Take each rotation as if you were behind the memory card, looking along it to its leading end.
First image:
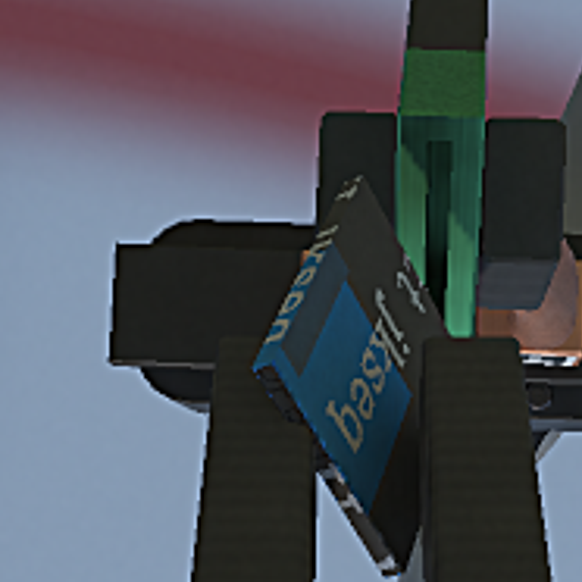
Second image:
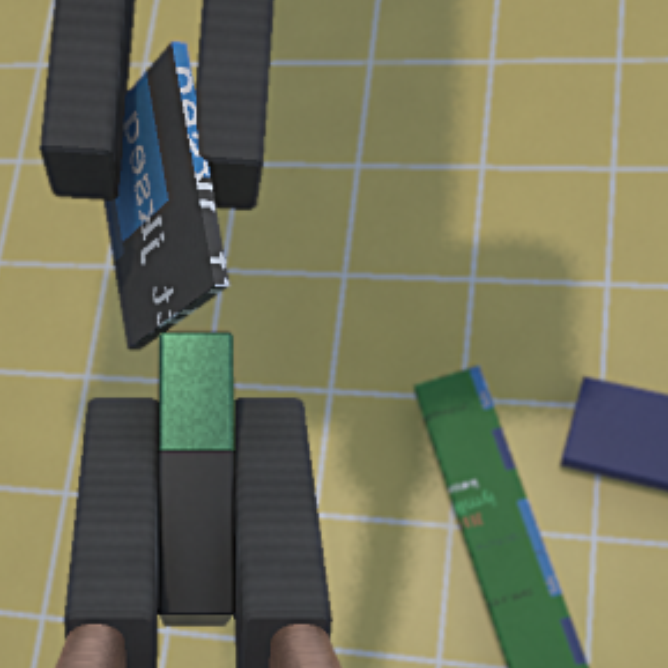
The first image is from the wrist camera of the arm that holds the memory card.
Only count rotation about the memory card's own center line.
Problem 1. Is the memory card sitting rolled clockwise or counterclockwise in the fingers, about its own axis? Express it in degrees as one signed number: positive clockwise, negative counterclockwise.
-28
